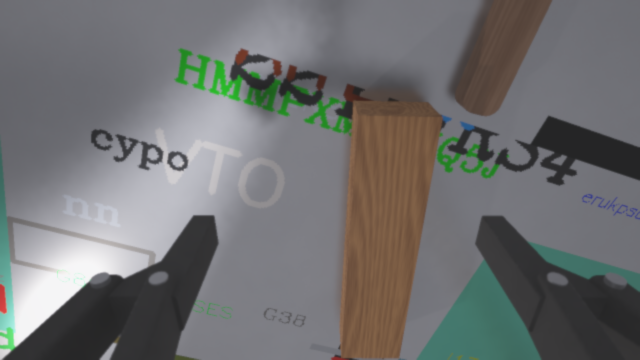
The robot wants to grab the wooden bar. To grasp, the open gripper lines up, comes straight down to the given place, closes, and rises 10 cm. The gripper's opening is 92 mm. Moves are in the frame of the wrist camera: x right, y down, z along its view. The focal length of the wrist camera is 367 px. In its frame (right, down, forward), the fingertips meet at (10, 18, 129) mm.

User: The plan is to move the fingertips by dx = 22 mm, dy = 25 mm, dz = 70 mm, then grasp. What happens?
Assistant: It's held firmly, and lifts cleanly.

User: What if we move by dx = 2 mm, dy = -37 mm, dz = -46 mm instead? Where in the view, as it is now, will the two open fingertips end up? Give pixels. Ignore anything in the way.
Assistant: (166, 95) and (572, 96)

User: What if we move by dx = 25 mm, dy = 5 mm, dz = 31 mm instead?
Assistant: (293, 232) and (503, 233)

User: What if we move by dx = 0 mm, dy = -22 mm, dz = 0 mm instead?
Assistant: (216, 167) and (478, 168)

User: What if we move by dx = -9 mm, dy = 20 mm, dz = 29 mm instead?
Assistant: (215, 266) and (428, 266)

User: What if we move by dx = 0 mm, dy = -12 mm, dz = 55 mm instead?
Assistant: (247, 190) and (431, 190)

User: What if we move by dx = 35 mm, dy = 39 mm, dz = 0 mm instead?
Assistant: (316, 341) and (577, 341)

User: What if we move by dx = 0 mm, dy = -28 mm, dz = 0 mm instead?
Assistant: (216, 151) and (478, 152)
